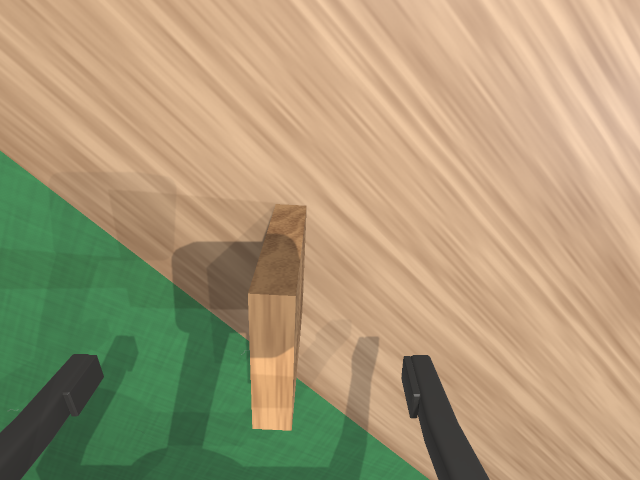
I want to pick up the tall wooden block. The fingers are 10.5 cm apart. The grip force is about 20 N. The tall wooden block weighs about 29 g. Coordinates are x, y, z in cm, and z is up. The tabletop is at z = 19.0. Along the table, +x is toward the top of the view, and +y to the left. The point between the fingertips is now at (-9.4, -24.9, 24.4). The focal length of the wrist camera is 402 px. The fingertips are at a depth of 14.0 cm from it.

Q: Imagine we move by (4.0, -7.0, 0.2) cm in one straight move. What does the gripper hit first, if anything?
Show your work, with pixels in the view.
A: Path of the gripper's tip: (250, 366) to (474, 271)
Height above the table: 5.4 cm to 5.6 cm
After 6.6 cm, a finger hits the tall wooden block at (250, 328).
Answer: The tall wooden block
